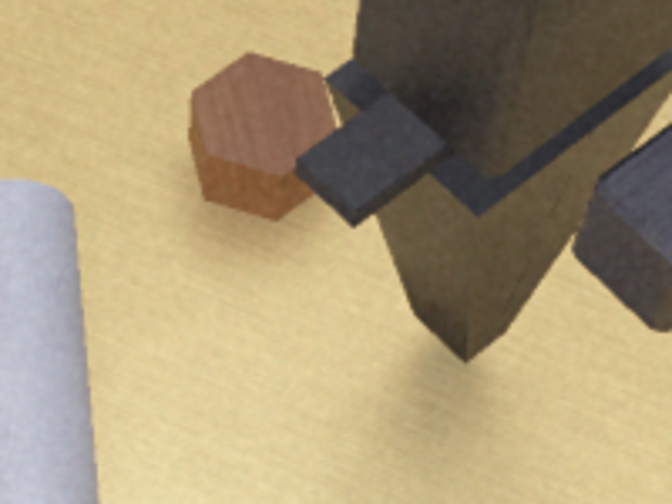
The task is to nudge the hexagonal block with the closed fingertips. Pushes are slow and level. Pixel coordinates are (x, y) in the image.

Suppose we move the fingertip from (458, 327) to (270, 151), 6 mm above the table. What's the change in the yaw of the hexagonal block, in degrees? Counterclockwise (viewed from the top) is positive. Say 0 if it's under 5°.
0
